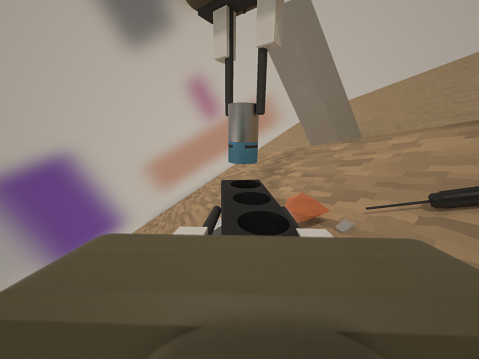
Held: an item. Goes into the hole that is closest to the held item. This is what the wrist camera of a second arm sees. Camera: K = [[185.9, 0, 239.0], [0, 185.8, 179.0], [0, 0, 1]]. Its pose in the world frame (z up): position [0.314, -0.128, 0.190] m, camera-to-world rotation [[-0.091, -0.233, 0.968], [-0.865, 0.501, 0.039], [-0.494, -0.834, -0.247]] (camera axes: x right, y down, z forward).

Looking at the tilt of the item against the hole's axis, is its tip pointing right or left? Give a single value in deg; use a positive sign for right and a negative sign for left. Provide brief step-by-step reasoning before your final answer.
Tip at (242, 161)
50 mm back along its center line: (243, 115)
If it were straight, that would be at (243, 115)
The difference has a component of 0.0 px left
At about 0.94 px/mm, that's 0.0 / 0.94 = 0.0 mm
Its back end leans asin(0.0 / 50) = 0° that way
Answer: 0
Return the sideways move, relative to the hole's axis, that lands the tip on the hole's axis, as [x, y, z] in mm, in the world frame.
[-2.2, -2.8, -1.7]
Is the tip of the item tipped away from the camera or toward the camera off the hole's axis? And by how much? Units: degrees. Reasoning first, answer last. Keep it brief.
If it were straight, the item would be seen about 81° from end-on
It's seen about 81° from end-on
Its back end leans 81 - 81 = 0°
Answer: 0 deg
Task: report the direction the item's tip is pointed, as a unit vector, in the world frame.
[0.02, 0.51, -0.86]
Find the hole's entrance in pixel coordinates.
(245, 184)
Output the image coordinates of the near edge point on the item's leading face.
(242, 164)
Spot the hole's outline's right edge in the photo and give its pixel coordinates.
(260, 184)
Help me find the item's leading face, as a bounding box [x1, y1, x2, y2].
[228, 159, 257, 164]
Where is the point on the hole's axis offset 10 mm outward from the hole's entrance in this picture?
(245, 175)
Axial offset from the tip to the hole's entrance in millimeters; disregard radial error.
25.6 mm
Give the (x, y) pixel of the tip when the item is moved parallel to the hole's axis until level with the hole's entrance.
(242, 183)
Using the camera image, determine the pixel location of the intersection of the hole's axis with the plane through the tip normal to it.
(245, 162)
